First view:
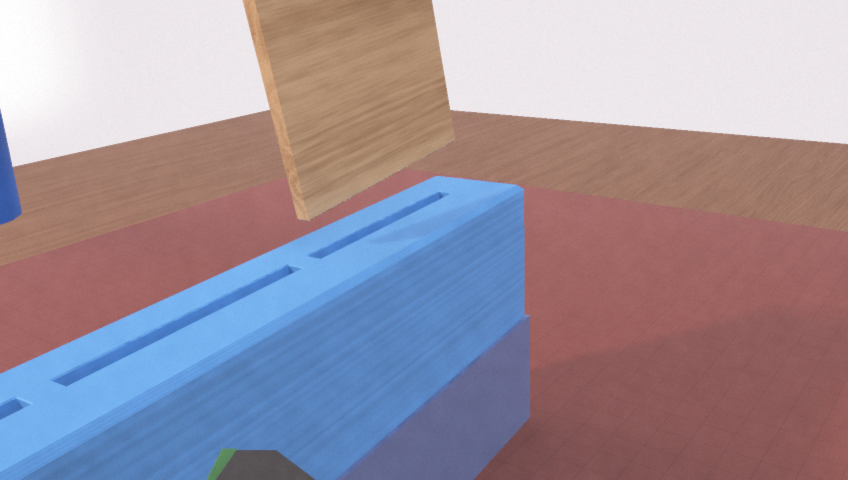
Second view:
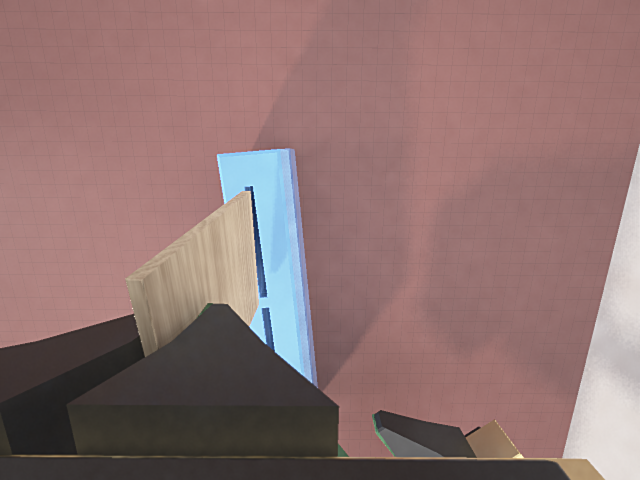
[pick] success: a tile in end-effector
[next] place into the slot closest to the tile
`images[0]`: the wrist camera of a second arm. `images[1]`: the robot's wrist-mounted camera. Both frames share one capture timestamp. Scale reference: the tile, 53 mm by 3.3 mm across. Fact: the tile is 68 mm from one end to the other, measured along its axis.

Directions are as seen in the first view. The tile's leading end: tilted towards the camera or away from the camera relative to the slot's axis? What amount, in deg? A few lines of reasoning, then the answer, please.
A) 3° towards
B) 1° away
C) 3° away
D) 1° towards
If it were straight, the tile would be seen about 76° from end-on
It's seen about 73° from end-on
Its back end leans 76 - 73 = 3° towards the camera, so its leading end points away from the camera
Answer: C
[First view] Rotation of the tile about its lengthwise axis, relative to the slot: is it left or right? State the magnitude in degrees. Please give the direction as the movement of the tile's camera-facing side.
left, 5°
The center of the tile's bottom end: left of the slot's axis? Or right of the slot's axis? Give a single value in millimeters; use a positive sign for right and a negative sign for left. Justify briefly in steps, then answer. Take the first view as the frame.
Leading end at (384, 176), slot at (386, 220)
Gap along the axis ≈ 10.7 mm
Pushed straight in, it lands at (386, 220)
Its miss has a component of 0.0 px left
Scale that way ≈ 4.29 px/mm
Offset = 0.0 / 4.29 = 0.0 mm
Answer: 0.0
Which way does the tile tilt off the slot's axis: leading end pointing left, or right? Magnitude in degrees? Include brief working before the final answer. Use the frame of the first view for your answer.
Leading end at (384, 176)
30 mm back along its center line: (357, 45)
If it were straight, that would be at (375, 42)
The difference has a component of 18.6 px left
At about 4.64 px/mm, that's 18.6 / 4.64 = 4.0 mm
Its back end leans asin(4.0 / 30) = 8° that way, so its leading end points right
Answer: right, 8°
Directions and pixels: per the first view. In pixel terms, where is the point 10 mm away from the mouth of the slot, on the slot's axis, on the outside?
(384, 179)
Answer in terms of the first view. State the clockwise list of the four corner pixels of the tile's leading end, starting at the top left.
(297, 219), (444, 140), (455, 140), (309, 221)
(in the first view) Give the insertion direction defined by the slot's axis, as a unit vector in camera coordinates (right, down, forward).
[0.04, 0.94, 0.32]
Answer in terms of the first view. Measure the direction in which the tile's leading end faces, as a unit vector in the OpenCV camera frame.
[0.17, 0.91, 0.37]
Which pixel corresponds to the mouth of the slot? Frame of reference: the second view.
(256, 244)
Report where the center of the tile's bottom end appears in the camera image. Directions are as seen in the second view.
(251, 251)
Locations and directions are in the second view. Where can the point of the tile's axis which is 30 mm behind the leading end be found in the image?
(225, 290)
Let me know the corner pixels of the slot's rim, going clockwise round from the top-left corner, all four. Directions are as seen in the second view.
(244, 186), (252, 186), (267, 296), (259, 297)
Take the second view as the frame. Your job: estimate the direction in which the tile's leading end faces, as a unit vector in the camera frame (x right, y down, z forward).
[0.07, -0.35, 0.94]
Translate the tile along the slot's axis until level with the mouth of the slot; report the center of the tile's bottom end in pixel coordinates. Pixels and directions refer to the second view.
(256, 244)
